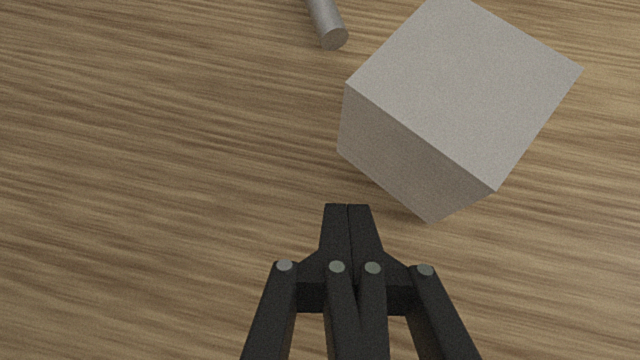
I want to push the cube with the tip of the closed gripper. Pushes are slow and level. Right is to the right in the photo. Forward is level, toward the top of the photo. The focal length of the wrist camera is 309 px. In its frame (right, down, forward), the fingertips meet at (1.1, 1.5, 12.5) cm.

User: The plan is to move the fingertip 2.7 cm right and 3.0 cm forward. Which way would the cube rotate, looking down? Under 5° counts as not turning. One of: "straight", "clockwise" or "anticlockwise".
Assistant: straight

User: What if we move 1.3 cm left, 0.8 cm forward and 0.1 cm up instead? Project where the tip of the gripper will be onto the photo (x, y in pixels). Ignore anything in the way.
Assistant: (314, 198)

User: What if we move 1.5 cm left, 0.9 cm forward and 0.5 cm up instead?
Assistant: (308, 192)
